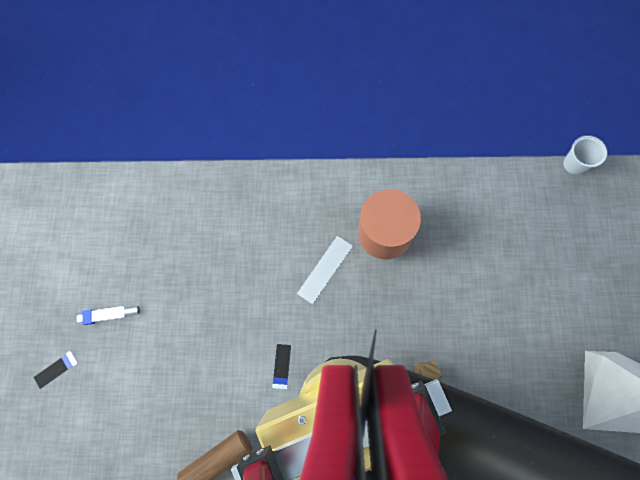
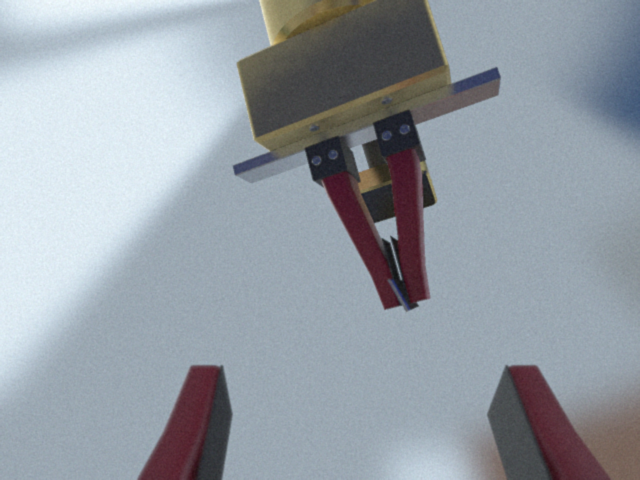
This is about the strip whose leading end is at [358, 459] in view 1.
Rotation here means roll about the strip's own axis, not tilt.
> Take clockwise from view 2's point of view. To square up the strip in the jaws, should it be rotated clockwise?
yes
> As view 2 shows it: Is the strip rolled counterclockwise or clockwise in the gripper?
counterclockwise
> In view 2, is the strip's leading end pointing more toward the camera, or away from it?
toward
